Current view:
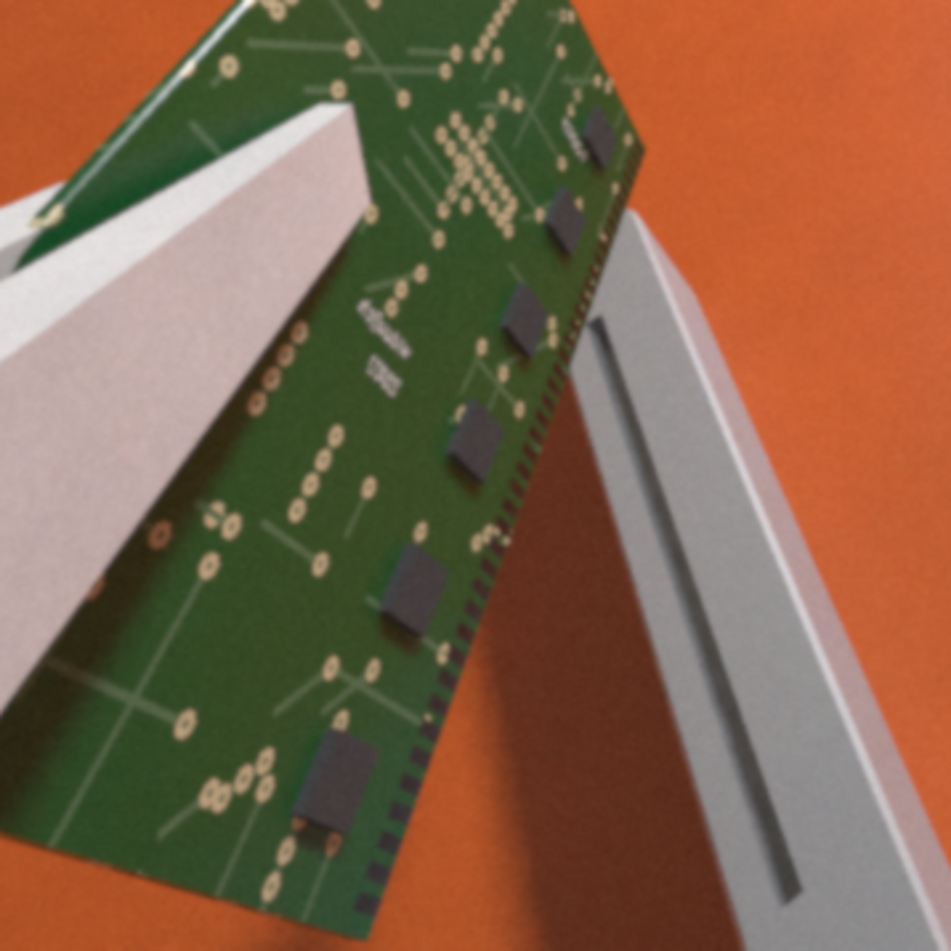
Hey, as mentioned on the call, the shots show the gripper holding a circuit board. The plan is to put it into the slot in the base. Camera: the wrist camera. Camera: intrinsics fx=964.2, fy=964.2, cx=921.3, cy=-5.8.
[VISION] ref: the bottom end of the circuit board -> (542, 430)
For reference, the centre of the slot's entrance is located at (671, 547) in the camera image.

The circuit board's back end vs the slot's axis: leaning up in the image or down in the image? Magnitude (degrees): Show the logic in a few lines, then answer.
Leading end at (542, 430)
50 mm back along its center line: (309, 151)
If it were straight, that would be at (268, 191)
The difference has a component of 45.4 px up in the image
At about 11.12 px/mm, that's 45.4 / 11.12 = 4.1 mm
Its back end leans asin(4.1 / 50) = 5° that way, so its leading end points down in the image
Answer: up, 5 degrees
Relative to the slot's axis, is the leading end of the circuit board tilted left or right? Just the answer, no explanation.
left
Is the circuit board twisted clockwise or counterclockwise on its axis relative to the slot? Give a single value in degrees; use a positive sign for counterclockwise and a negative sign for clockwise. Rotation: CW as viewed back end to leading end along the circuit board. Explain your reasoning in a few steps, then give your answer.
Across its leading end, its midline runs from (372, 907) to (638, 161)
Matched to the slot, that would run from (637, 817) to (487, 204)
So it's rolled about 32° clockwise
Answer: -32
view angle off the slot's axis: 29 degrees
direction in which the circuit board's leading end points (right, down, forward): [0.16, 0.77, 0.62]
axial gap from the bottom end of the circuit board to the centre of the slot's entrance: 41.8 mm
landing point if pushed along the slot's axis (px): (672, 542)
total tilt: 5 degrees
